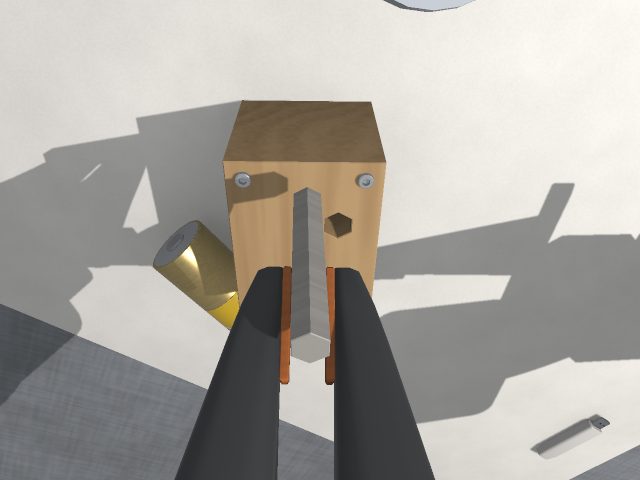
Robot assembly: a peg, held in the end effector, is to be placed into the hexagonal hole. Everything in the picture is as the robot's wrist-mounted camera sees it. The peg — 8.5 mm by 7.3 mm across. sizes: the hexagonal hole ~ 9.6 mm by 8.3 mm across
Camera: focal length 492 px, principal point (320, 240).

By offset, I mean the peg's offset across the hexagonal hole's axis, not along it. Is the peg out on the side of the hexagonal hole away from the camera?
No

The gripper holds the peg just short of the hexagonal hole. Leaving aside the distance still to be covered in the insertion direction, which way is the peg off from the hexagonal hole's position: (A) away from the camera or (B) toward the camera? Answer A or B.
B

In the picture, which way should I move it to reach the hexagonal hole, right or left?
right

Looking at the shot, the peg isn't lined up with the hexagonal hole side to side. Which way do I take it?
Right

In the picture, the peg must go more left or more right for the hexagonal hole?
More right
